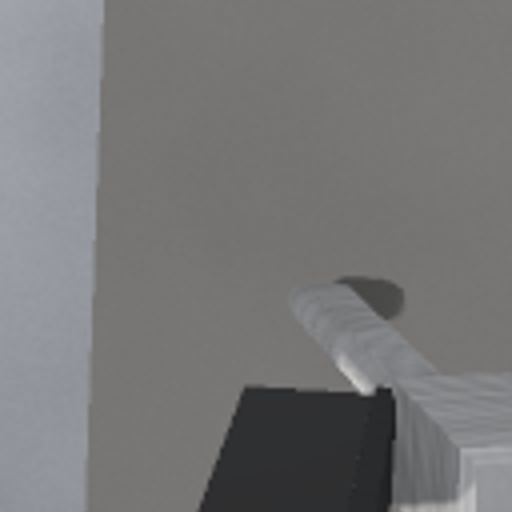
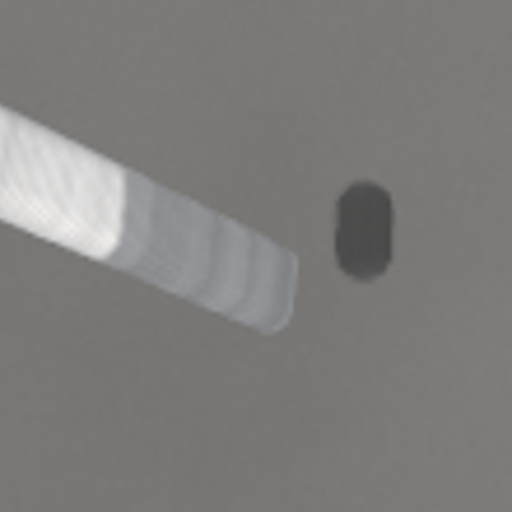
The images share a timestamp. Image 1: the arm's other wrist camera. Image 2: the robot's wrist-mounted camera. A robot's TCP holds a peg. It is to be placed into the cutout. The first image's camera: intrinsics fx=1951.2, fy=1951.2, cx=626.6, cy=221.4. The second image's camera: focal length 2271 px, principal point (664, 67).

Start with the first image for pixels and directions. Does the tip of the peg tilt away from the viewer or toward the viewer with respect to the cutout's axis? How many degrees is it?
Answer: Away, 15°
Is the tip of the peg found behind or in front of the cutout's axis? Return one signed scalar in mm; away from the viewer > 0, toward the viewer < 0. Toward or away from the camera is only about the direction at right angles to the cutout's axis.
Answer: -3.3
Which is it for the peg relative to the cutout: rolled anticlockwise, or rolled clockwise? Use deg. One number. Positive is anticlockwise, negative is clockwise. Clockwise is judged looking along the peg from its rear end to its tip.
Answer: 3
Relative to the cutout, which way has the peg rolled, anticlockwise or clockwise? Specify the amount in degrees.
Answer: Anticlockwise, 3°
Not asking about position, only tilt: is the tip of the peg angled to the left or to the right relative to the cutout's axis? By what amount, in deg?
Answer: Left, 16°
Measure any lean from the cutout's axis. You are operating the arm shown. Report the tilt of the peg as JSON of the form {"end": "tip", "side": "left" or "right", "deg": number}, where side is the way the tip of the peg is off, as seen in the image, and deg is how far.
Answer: {"end": "tip", "side": "left", "deg": 16}
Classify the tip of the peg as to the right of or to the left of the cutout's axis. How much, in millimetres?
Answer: Left, 4.6 mm
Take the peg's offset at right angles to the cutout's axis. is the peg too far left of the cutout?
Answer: yes
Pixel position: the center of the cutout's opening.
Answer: (367, 300)
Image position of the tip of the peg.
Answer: (321, 301)
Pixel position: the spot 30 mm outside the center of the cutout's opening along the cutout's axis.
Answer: (338, 426)
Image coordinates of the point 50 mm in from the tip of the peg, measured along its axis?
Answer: (455, 439)
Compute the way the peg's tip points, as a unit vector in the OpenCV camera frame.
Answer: [-0.36, -0.19, 0.91]
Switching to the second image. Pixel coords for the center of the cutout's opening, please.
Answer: (362, 231)
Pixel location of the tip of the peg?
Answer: (274, 289)
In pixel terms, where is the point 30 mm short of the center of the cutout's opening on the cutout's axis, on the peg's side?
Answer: (232, 255)
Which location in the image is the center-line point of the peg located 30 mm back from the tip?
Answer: (48, 184)
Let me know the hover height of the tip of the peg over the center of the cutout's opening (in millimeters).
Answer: 10.3 mm
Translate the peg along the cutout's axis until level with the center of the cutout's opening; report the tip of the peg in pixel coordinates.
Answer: (316, 279)
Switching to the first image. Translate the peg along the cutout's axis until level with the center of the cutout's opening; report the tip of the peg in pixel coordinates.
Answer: (332, 263)
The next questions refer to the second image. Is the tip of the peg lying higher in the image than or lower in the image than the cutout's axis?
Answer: Lower
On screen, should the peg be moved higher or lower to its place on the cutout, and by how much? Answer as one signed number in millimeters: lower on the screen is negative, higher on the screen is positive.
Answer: +3.1 mm
